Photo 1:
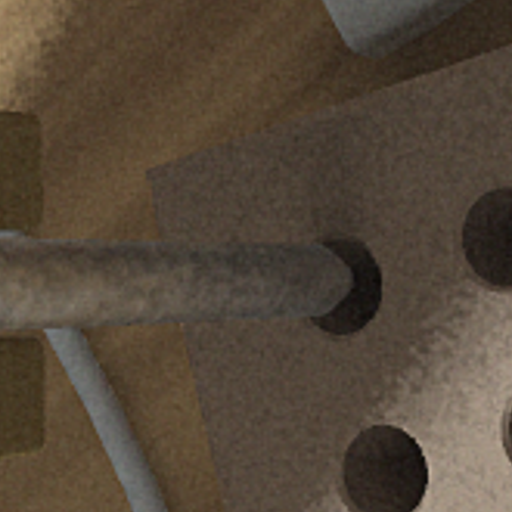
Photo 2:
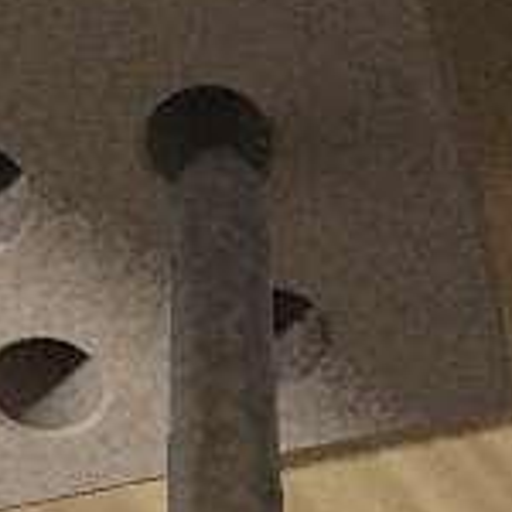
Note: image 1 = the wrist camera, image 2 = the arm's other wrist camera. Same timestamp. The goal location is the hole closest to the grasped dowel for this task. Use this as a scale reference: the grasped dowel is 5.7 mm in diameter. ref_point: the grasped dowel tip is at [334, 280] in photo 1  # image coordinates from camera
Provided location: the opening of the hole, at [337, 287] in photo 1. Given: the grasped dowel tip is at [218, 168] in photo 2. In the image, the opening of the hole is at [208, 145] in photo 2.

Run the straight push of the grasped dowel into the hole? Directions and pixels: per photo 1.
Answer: Yes. It's lined up and straight, so guide it straight in.

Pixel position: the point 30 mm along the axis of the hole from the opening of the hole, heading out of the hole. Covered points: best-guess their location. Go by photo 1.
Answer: [112, 301]

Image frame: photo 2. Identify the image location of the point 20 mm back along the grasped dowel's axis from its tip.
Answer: [222, 367]

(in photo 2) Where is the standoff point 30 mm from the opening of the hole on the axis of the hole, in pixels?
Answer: [199, 458]

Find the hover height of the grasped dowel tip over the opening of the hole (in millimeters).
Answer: 1.5

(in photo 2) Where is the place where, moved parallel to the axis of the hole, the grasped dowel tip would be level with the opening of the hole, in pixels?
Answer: [218, 154]

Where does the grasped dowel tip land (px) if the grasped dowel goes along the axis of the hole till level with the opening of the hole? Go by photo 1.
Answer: [344, 279]
